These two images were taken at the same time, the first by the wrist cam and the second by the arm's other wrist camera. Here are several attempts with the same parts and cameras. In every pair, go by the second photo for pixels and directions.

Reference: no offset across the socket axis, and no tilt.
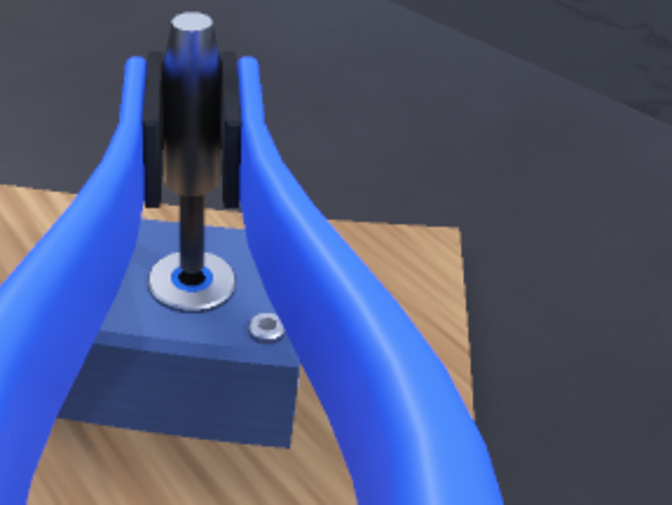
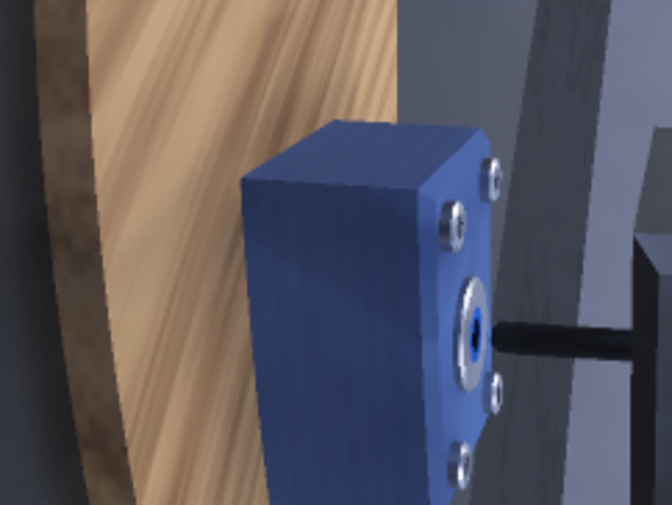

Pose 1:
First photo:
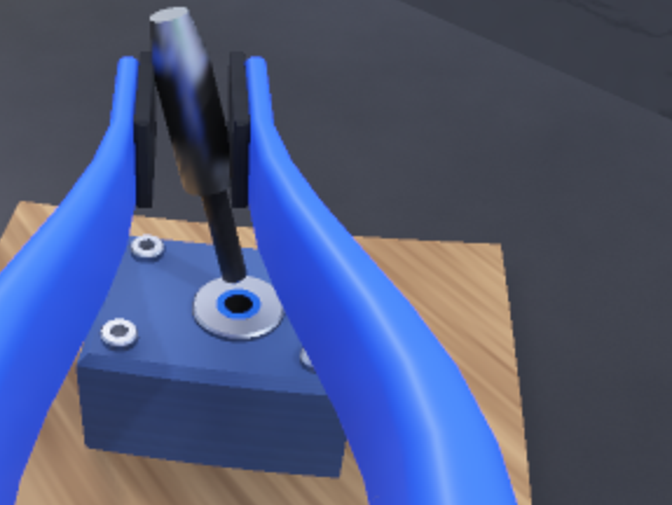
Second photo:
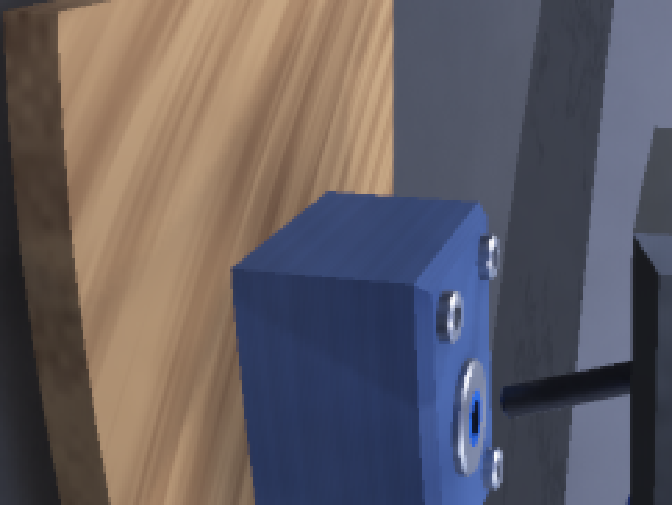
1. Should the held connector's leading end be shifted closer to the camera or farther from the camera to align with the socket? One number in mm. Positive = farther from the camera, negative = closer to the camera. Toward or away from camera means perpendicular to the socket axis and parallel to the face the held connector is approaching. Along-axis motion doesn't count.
-2.1
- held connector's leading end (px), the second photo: x=502, y=403

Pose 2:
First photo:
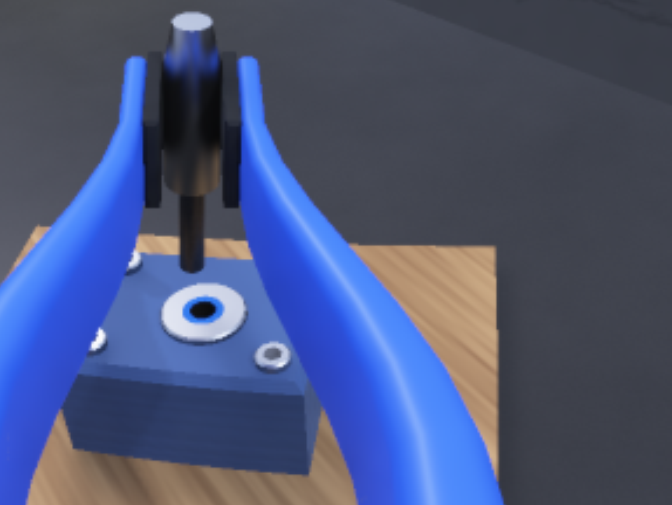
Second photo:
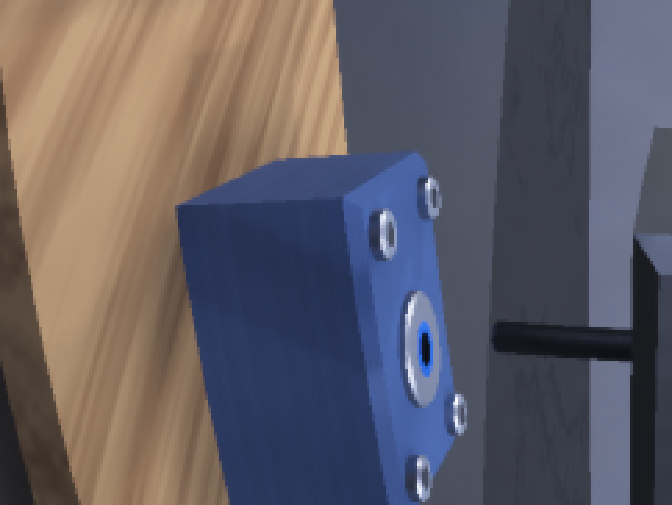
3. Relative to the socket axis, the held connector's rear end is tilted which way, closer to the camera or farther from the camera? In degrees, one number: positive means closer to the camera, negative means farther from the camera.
-2
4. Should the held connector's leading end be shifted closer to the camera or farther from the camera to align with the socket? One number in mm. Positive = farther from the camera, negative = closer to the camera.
-0.4
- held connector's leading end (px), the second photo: x=492, y=336

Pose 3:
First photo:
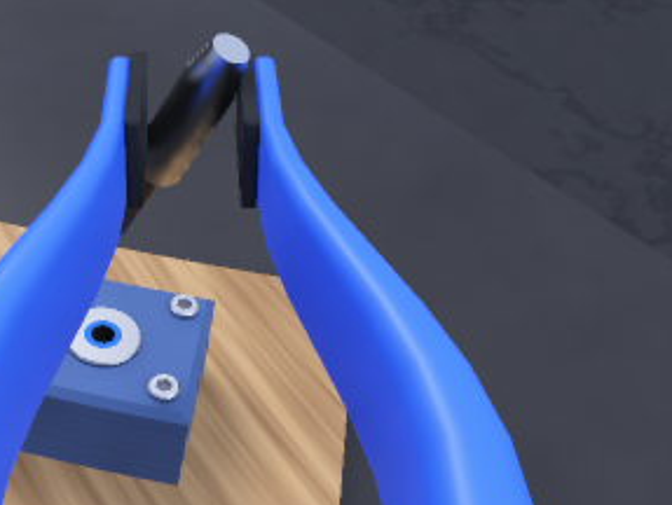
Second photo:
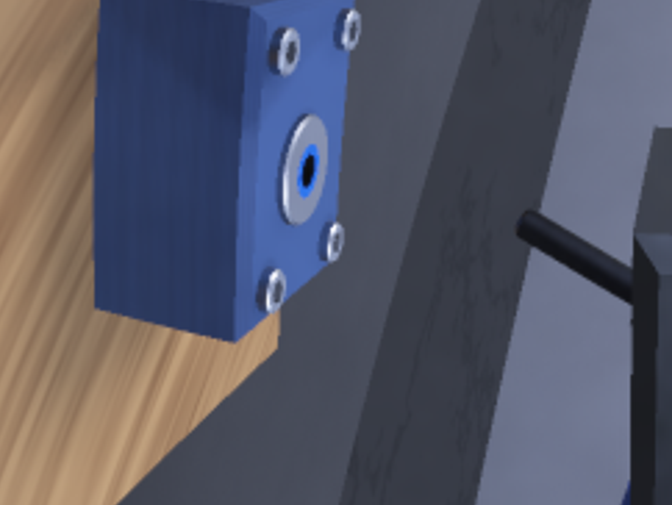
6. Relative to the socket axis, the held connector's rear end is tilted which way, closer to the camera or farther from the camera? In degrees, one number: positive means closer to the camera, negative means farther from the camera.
+1
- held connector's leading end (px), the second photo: x=520, y=220

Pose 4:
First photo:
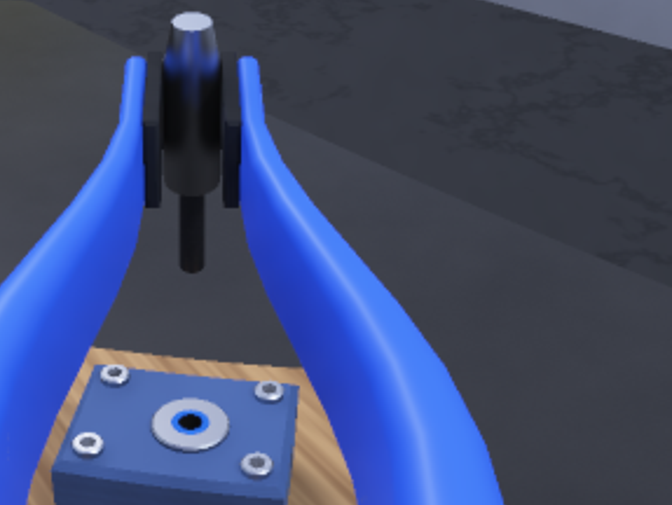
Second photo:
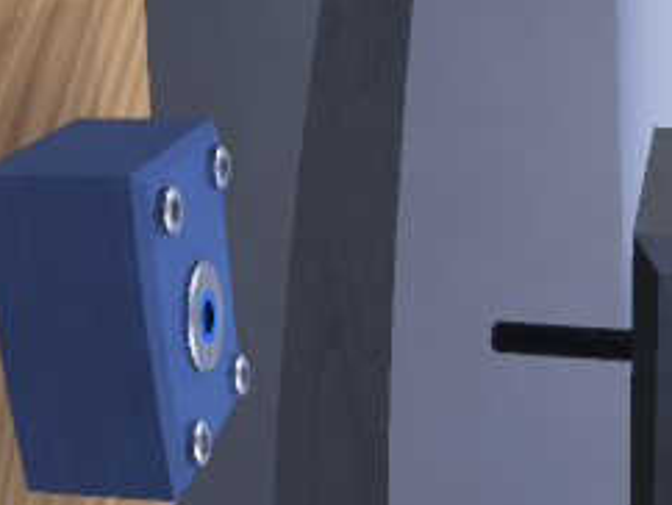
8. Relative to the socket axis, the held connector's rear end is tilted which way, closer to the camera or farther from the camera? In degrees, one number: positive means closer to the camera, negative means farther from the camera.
+7
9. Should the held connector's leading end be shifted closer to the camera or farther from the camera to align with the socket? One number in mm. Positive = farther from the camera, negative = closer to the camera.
+2.8
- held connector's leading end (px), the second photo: x=492, y=336

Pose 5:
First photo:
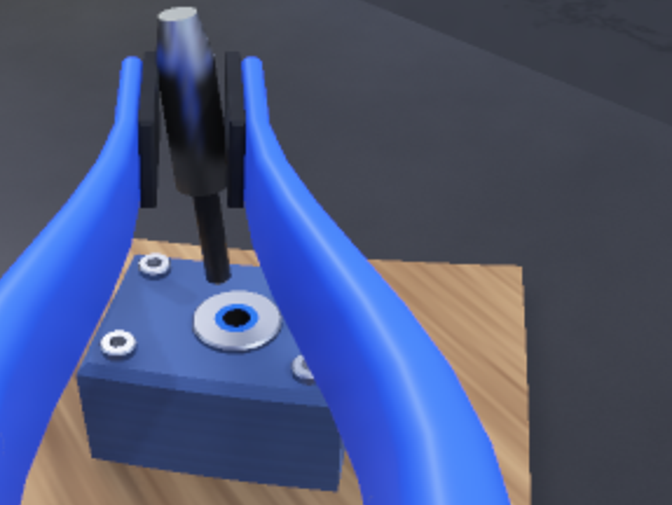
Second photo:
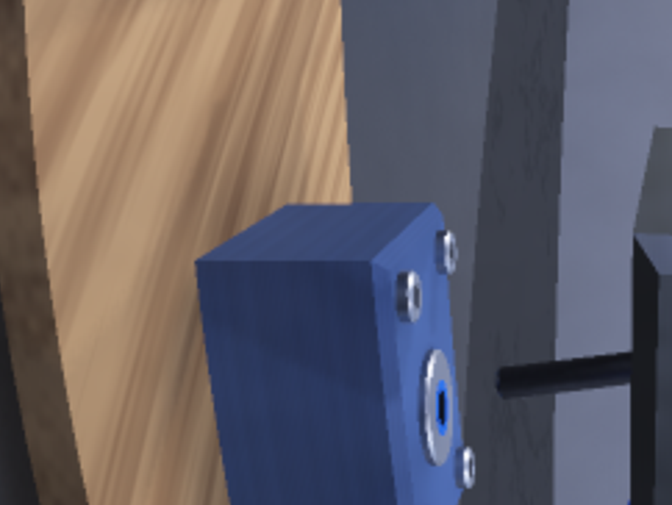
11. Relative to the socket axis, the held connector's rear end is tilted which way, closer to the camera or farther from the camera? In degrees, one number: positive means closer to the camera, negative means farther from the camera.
-1
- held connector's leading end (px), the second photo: x=497, y=384
